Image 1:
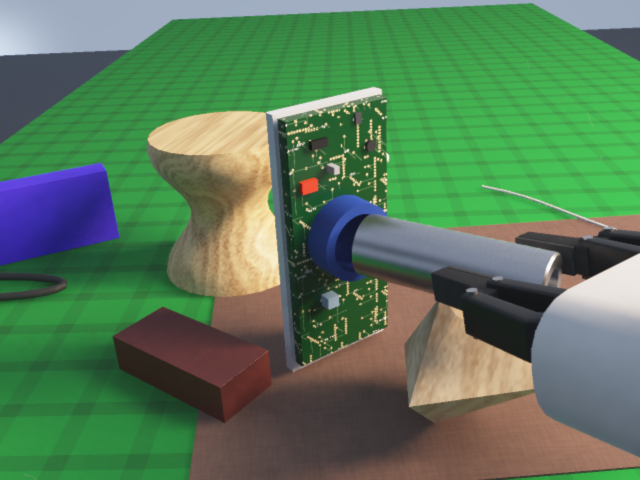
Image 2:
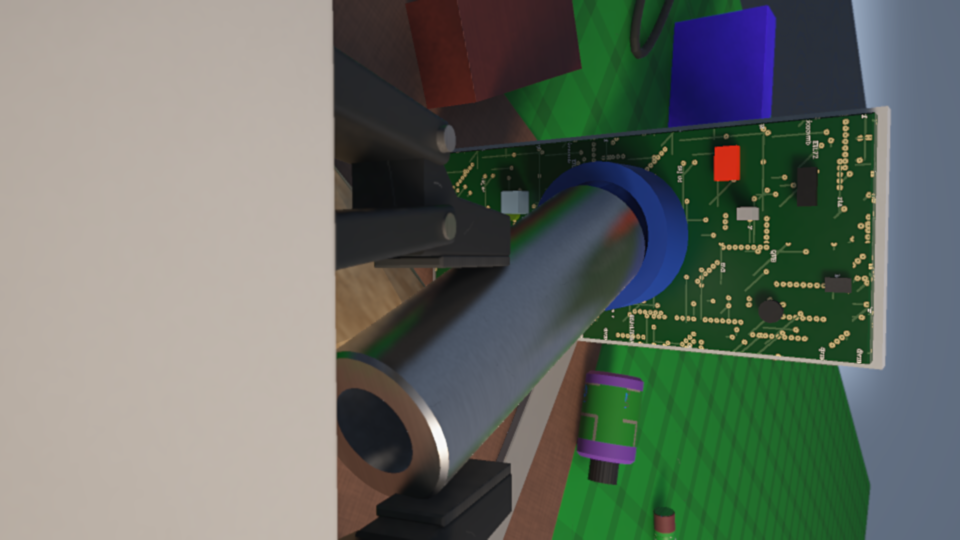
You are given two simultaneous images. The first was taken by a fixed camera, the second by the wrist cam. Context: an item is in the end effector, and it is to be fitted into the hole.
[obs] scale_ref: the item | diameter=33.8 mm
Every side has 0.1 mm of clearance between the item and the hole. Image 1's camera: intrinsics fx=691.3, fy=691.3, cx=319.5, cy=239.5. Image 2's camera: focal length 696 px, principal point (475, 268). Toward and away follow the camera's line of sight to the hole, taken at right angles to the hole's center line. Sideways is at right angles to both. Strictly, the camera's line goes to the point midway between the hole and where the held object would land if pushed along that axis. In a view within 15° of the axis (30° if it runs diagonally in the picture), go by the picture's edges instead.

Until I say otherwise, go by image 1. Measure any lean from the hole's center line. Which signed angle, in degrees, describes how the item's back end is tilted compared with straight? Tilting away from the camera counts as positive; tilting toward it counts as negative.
+16°
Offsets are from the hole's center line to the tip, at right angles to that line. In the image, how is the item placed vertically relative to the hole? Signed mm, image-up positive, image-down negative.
+1.6 mm
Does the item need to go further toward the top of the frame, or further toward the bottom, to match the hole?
Further toward the bottom
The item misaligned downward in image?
No
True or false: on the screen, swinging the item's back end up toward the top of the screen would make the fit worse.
True
